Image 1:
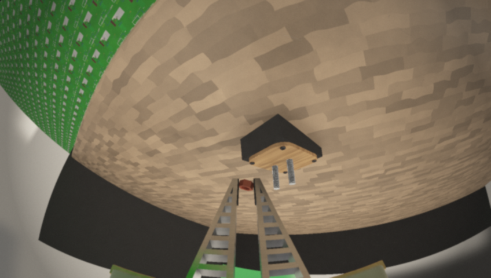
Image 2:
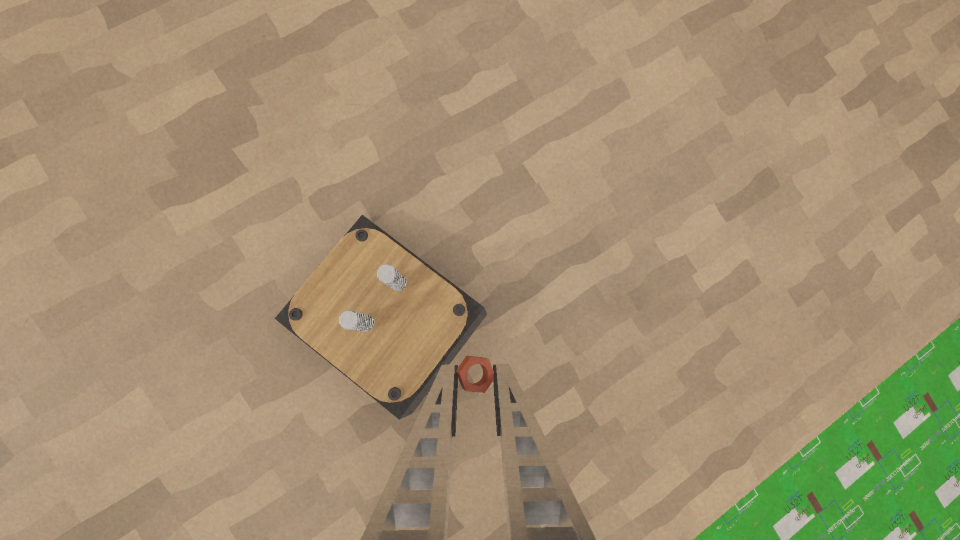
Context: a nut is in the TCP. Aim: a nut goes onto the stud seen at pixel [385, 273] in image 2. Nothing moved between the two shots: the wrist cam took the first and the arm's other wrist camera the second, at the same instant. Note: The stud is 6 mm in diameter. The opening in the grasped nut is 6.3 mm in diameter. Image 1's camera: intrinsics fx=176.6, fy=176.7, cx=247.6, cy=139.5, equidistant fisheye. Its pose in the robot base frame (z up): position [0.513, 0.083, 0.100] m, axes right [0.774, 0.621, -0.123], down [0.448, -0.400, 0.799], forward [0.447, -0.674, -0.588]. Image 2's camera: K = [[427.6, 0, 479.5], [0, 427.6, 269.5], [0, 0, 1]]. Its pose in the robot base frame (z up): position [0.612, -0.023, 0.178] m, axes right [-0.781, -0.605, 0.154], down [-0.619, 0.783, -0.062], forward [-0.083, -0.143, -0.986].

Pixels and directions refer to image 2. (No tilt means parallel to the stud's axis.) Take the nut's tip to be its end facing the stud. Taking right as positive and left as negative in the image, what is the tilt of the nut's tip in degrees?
-15.7°
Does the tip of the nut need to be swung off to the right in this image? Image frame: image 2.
Yes.
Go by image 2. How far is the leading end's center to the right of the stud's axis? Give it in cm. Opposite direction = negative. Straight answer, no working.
2.74
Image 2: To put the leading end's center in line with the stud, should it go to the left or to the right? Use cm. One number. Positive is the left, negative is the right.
2.74
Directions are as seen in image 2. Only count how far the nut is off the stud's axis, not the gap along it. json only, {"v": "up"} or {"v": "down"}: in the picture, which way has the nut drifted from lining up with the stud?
{"v": "down"}
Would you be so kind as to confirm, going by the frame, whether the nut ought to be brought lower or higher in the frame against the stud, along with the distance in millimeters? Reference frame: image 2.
Higher, 30.4 mm
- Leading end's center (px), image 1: (247, 182)
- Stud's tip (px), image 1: (276, 188)
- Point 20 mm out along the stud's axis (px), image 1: (278, 210)
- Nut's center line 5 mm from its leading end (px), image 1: (245, 188)
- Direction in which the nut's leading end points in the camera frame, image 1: [0.25, -0.80, 0.55]
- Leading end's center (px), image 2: (473, 372)
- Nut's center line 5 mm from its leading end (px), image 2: (477, 375)
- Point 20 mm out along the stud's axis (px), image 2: (370, 260)
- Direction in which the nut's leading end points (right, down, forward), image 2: [-0.28, 0.09, 0.95]
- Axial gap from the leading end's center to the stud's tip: 0.16 cm
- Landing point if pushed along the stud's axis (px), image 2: (473, 372)
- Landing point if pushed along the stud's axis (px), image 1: (247, 180)
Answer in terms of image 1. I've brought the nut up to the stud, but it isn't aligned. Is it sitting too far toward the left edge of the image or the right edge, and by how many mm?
The left edge, 23.8 mm
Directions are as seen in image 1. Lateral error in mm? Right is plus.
-23.8 mm
